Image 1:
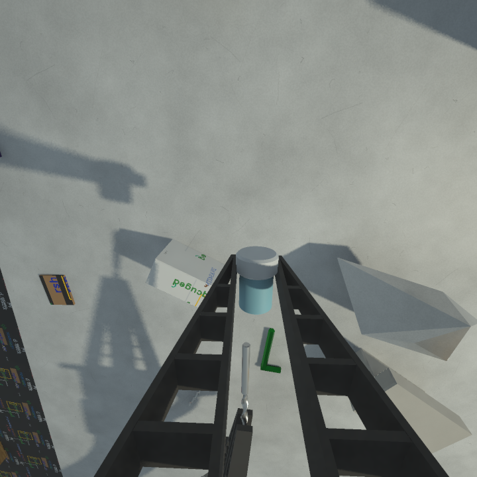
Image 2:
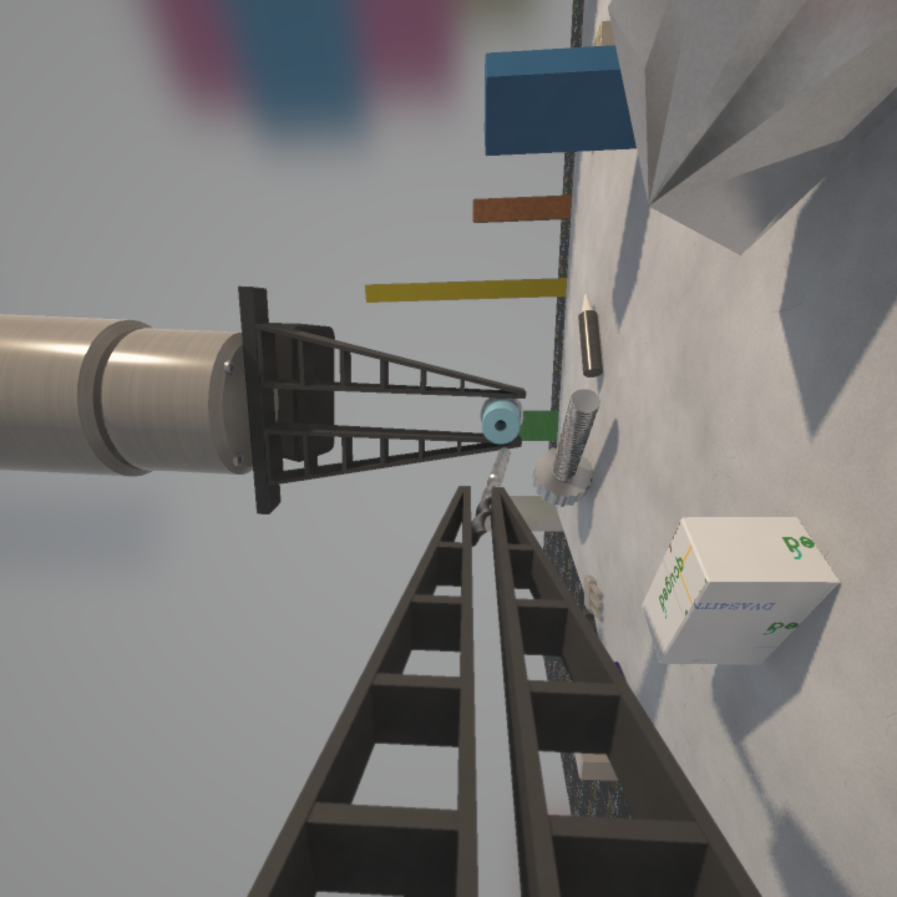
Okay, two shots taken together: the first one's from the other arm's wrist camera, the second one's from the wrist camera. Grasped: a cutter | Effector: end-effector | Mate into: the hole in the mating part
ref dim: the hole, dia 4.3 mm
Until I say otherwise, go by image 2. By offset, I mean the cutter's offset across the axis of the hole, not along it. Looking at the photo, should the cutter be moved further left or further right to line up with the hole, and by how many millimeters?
Further left, 1.9 mm
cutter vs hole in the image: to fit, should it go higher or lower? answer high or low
high
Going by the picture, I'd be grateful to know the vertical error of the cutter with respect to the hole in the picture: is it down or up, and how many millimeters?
Down, 3.5 mm
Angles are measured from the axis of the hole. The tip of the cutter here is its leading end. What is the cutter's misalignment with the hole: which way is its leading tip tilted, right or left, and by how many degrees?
Right, 5 degrees
